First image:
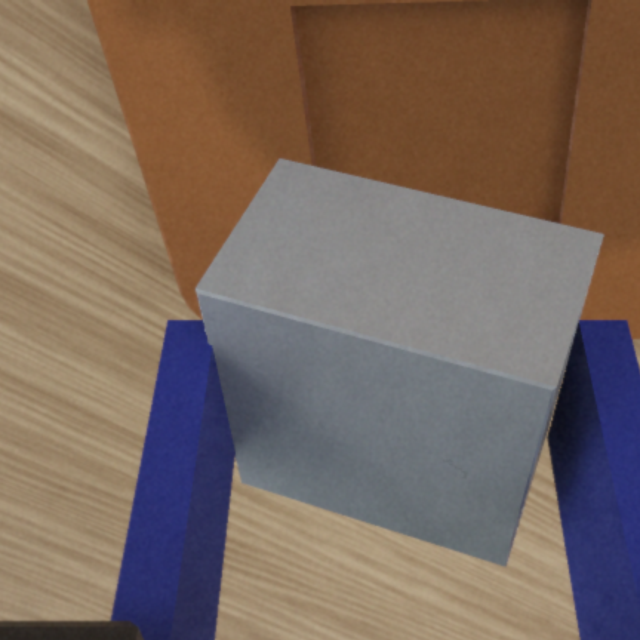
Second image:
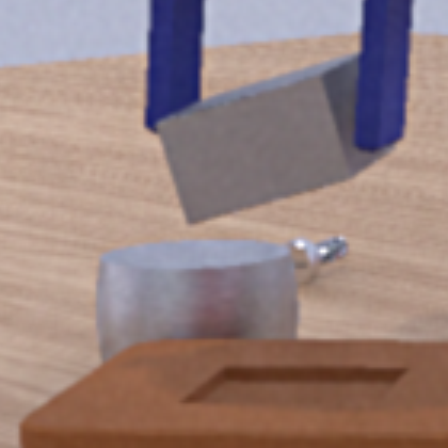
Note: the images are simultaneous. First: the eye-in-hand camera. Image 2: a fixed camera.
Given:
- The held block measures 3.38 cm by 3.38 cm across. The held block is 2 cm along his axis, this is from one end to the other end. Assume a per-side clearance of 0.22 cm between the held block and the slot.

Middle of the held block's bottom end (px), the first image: [427, 309]
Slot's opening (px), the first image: [438, 134]
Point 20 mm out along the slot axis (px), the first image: [433, 224]
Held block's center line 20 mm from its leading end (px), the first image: [368, 444]
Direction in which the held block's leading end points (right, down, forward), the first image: [0.35, -0.78, 0.52]
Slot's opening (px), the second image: [296, 385]
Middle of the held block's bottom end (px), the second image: [293, 187]
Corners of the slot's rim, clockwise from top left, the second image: [177, 403], [225, 366], [411, 367], [374, 405]
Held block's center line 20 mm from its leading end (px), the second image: [262, 86]
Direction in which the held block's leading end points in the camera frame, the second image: [0.30, 0.93, 0.22]
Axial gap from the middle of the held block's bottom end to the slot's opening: 38.2 mm
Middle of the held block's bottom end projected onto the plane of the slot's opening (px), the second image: [299, 382]
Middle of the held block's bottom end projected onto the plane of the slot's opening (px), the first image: [438, 118]
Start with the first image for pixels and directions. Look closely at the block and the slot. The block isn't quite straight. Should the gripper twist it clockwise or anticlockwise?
anticlockwise
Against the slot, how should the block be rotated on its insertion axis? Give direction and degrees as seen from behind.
Anticlockwise 4°
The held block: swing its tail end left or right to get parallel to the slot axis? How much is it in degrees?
Right, 15°
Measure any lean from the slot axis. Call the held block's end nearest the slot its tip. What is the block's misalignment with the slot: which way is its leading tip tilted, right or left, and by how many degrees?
Right, 15 degrees
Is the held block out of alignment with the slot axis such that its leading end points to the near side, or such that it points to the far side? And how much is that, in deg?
Near side, 2°
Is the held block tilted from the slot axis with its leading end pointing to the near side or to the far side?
Near side
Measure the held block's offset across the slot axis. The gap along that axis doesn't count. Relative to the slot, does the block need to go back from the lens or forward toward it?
Back from the lens, 2.6 mm.
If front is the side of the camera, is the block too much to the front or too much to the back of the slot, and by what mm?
Too much to the front, 2.6 mm.
